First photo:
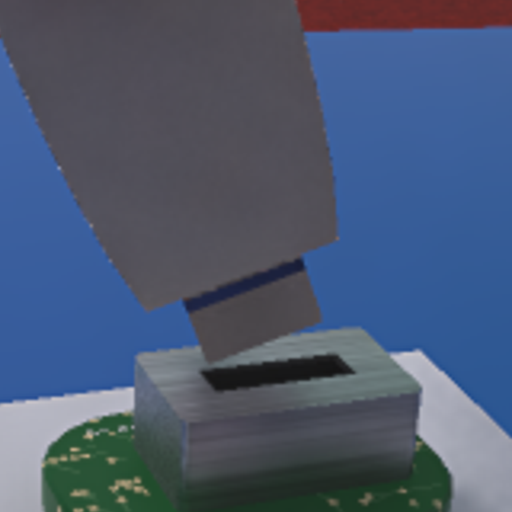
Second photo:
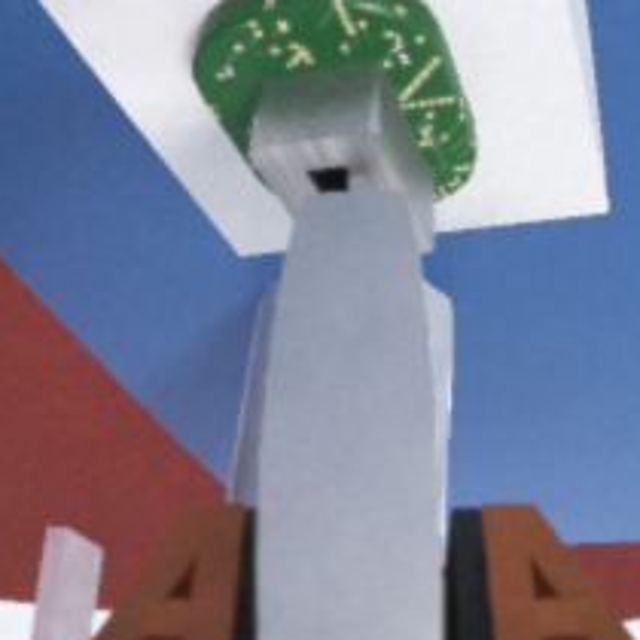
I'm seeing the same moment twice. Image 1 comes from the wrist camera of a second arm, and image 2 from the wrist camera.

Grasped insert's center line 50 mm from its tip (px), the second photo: [362, 565]
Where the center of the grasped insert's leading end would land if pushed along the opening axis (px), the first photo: [262, 362]
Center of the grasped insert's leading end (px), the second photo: [362, 217]
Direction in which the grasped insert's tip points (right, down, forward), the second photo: [0.00, -0.61, 0.79]
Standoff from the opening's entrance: 2.7 mm
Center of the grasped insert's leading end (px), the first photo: [264, 339]

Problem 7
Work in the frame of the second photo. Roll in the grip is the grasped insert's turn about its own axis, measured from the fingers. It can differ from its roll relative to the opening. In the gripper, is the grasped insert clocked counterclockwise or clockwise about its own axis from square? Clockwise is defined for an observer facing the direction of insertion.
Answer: Counterclockwise

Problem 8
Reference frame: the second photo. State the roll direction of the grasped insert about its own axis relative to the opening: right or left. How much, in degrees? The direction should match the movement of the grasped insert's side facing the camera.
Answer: Right, 12 degrees

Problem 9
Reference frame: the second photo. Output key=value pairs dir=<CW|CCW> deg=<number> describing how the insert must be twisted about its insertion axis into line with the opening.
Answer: dir=CCW deg=12
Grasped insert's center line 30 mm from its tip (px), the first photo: [168, 75]

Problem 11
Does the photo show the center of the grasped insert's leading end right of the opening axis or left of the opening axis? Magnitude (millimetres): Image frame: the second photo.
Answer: Right, 2.0 mm

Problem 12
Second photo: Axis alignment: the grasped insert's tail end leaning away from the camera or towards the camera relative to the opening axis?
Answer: Towards

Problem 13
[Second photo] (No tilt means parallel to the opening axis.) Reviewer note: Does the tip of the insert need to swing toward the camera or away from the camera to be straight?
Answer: The tip needs to swing 22° toward the camera.
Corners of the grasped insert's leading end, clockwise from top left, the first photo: [207, 356], [317, 315], [321, 322], [210, 364]
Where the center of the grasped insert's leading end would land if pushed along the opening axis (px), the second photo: [363, 198]

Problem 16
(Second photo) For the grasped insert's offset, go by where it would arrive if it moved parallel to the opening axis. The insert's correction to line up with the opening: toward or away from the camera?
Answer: Away

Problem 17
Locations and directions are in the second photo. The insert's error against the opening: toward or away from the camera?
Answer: Toward
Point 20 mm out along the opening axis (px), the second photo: [335, 351]
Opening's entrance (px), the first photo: [277, 372]
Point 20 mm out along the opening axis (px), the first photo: [291, 193]
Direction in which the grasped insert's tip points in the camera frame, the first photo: [0.32, 0.85, 0.41]
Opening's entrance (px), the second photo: [346, 204]
